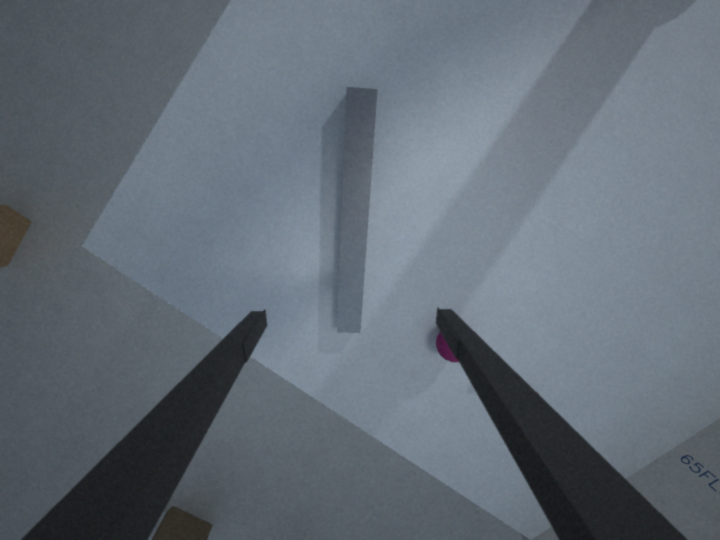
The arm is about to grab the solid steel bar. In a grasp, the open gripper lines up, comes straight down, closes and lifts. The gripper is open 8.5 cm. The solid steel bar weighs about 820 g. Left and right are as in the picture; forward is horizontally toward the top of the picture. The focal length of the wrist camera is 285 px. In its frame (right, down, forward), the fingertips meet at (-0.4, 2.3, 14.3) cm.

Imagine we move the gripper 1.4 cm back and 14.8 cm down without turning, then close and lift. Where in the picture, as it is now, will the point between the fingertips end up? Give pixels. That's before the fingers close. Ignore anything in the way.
(351, 259)

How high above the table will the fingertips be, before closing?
1.4 cm

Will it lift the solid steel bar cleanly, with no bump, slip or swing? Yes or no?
No

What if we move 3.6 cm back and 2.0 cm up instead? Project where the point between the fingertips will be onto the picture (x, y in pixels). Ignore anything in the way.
(353, 404)

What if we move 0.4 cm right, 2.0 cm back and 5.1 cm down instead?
(358, 307)
